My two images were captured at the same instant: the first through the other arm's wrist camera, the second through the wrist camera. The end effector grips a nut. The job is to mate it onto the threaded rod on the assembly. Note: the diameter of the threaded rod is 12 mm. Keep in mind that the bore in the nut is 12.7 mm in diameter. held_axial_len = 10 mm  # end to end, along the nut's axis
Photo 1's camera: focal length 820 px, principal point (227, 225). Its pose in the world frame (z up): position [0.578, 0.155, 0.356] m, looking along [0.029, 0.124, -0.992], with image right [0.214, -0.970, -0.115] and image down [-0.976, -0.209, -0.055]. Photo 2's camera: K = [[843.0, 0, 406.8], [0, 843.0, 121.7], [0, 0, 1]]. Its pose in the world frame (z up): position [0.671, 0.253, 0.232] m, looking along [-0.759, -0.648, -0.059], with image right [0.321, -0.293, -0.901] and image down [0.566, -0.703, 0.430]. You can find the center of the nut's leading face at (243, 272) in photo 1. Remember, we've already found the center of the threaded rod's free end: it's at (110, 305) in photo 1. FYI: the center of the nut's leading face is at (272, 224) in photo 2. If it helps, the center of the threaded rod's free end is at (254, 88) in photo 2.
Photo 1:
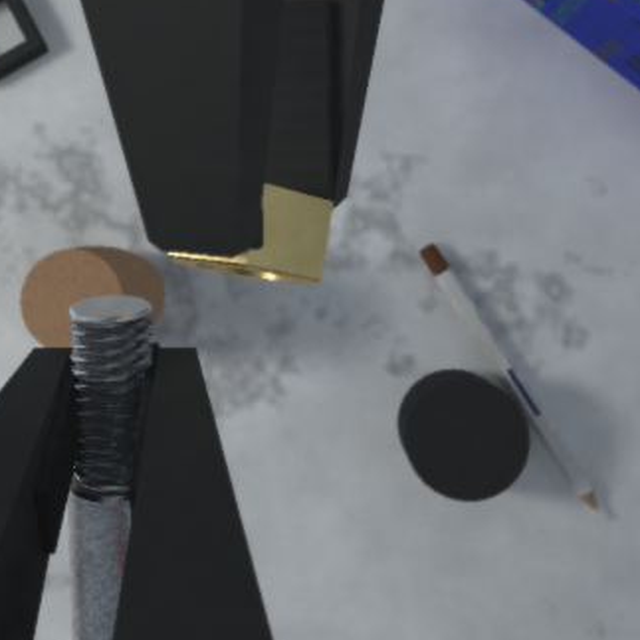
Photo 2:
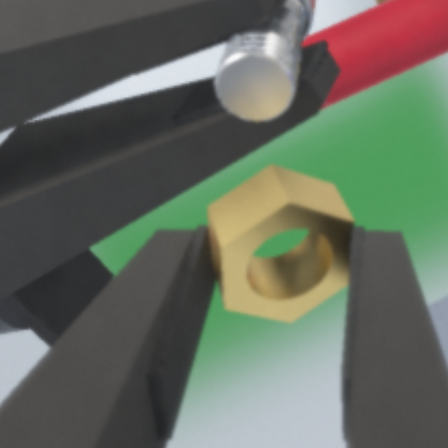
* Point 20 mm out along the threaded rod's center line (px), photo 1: (106, 164)
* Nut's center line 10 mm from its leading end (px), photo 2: (289, 264)
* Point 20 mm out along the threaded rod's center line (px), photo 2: (235, 163)
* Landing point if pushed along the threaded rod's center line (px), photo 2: (276, 197)
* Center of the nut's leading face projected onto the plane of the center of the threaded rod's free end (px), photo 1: (242, 321)
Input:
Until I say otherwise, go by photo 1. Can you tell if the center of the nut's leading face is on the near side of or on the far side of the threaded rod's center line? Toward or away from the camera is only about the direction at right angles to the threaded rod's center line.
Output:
Near side
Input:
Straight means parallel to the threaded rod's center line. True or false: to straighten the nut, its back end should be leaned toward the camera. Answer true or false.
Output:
true
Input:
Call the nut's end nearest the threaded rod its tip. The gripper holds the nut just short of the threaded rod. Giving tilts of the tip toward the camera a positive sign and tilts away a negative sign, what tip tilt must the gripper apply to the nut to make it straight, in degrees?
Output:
-17°
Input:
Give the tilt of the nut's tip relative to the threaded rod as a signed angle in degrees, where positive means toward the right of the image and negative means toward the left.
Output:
-10°
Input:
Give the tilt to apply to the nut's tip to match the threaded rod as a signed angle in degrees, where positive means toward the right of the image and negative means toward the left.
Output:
+10°
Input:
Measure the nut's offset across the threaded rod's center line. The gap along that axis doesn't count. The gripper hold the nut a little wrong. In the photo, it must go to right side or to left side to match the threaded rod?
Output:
Left side
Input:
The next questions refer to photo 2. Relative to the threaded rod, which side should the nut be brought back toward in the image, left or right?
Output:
Left
